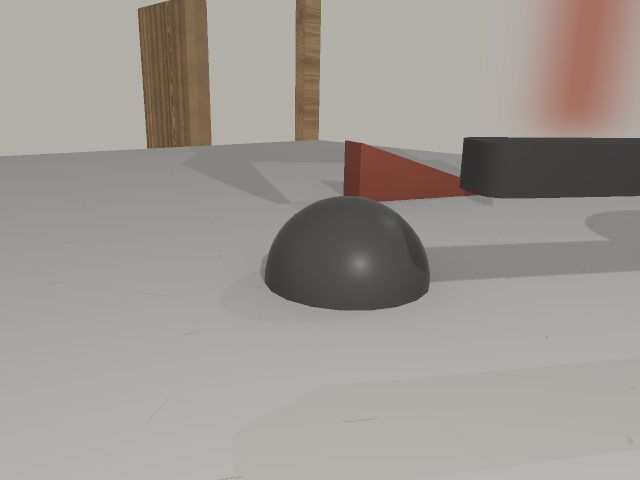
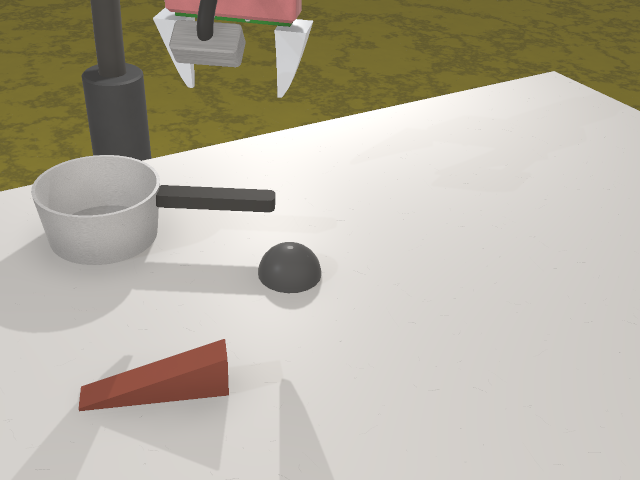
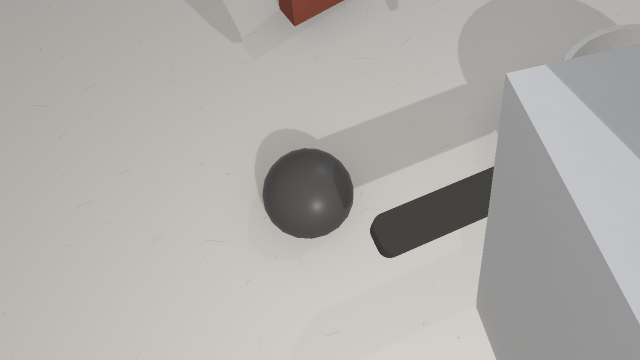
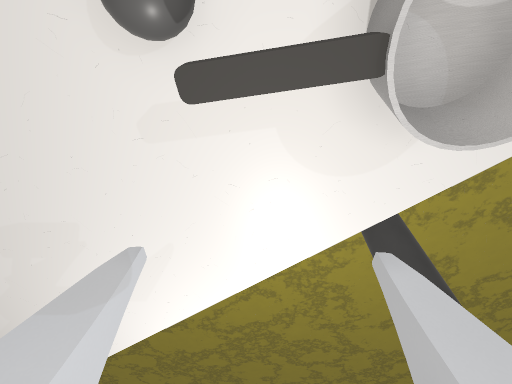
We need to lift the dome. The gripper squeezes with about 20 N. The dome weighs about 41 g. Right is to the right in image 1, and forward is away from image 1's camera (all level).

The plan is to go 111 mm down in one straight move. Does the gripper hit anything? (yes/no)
no
